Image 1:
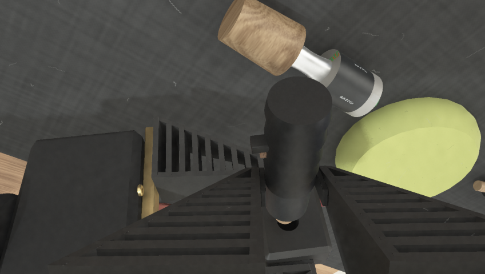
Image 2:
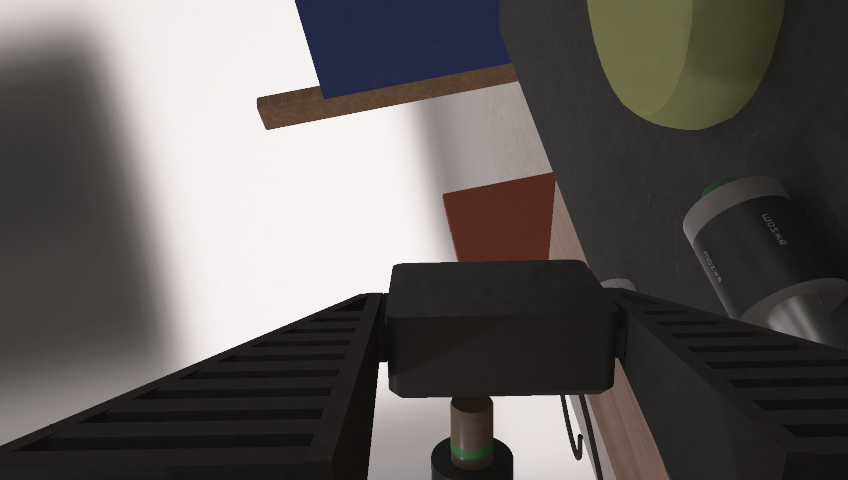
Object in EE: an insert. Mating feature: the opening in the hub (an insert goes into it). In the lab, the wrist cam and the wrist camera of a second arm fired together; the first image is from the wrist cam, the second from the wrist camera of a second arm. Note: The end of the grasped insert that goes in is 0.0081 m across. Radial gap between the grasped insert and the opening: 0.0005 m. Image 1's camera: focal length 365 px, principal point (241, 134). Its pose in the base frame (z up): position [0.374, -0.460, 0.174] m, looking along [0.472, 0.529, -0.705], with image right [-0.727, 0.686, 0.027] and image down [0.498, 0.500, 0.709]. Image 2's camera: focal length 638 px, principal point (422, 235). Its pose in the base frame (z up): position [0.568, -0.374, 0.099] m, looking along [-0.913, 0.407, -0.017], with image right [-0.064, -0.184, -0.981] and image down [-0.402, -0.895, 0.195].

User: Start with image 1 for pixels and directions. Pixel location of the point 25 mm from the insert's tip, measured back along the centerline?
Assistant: (288, 185)
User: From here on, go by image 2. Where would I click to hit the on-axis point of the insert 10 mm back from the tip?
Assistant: (472, 447)
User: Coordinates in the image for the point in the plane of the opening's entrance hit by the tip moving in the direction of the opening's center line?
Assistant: (471, 373)
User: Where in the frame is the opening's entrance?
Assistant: (469, 369)
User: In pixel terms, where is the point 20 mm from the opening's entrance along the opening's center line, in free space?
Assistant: (470, 461)
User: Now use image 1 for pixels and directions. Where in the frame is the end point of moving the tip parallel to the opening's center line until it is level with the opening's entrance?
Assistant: (283, 220)
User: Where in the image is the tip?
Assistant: (284, 214)
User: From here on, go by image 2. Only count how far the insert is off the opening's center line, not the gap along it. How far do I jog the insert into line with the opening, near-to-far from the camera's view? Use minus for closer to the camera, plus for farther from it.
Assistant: +1.7 mm
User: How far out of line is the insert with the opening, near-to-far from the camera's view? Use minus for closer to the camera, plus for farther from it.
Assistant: -1.7 mm
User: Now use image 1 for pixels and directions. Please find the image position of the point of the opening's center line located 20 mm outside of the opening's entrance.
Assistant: (291, 199)
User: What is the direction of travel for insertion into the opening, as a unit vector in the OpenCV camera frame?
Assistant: [0.04, 0.58, 0.81]
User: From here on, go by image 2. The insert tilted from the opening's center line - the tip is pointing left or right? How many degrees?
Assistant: 0°
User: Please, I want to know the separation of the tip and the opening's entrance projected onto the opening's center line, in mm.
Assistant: 5.8 mm
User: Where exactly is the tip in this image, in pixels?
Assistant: (471, 401)
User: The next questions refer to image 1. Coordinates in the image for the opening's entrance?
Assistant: (287, 220)
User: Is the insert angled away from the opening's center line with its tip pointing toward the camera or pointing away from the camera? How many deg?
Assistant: 0°
